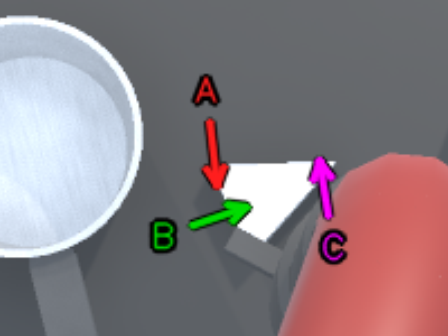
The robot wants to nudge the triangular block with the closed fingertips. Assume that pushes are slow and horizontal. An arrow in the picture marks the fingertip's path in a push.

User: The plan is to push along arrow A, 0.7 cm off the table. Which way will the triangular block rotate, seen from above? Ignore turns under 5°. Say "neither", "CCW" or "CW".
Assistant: CCW
